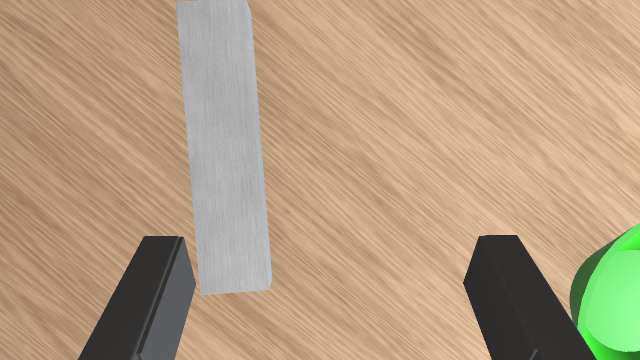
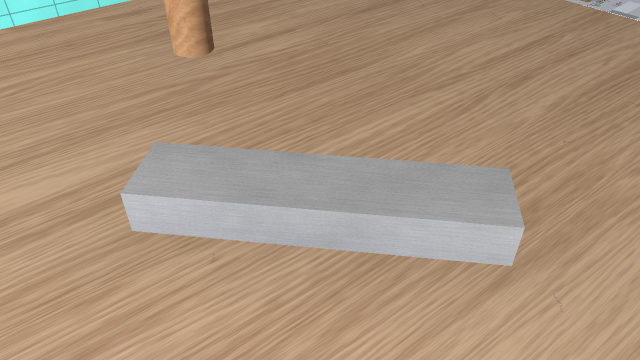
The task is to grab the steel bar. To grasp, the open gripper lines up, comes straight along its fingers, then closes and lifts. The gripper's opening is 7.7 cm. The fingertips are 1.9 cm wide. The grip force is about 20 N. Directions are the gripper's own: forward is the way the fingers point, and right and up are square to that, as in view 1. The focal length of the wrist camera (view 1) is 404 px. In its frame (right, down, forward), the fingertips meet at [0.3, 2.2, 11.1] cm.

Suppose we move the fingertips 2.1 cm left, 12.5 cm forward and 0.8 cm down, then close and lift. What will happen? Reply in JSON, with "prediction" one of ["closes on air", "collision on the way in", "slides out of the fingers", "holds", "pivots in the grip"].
{"prediction": "collision on the way in"}

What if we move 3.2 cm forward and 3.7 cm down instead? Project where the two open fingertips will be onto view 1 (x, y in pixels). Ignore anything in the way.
[227, 263] and [423, 263]

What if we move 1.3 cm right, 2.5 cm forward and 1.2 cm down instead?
[252, 229] and [476, 229]

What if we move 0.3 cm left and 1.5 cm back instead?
[165, 307] and [478, 305]

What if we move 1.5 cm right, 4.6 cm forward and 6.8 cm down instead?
[273, 287] and [438, 286]
